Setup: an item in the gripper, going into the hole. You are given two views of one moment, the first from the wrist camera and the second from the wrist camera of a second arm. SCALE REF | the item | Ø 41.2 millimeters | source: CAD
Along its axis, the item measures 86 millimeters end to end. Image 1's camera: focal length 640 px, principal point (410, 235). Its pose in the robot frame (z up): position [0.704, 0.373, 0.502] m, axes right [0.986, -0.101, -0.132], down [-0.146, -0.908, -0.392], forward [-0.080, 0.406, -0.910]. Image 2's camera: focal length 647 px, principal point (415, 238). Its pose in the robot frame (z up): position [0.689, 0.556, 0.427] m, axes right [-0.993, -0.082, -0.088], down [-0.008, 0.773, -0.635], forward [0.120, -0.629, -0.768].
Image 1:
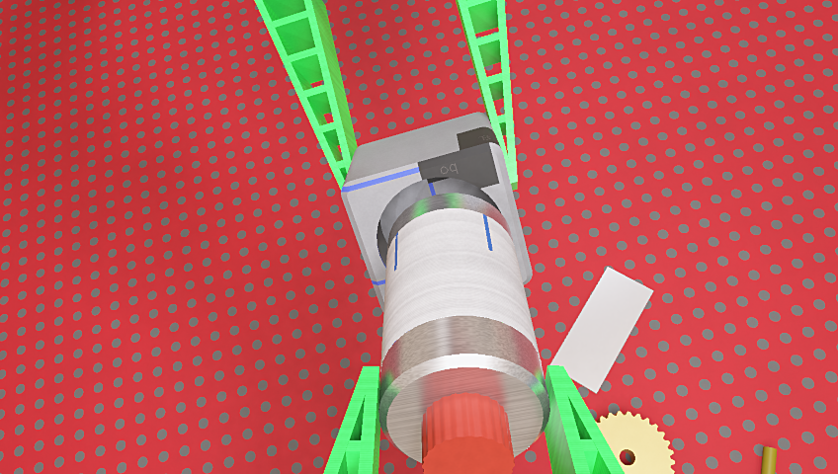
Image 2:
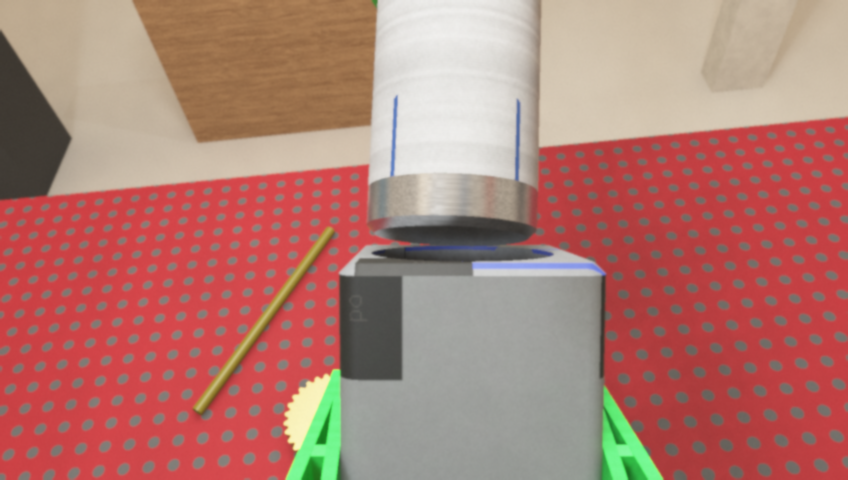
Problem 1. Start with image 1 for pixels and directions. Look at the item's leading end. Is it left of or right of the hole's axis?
Right

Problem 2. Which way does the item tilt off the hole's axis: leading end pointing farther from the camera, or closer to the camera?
Closer
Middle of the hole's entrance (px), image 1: (441, 238)
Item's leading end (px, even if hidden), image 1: (449, 243)
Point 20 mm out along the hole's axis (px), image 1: (443, 264)
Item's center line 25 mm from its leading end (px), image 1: (453, 290)
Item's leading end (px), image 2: (450, 237)
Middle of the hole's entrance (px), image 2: (461, 252)
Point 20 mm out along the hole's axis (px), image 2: (462, 169)
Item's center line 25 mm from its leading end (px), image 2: (454, 137)
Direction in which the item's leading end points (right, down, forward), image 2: [-0.04, 0.99, -0.13]
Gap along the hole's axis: 3.8 mm
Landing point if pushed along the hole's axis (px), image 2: (450, 252)
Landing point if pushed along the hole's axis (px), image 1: (449, 238)
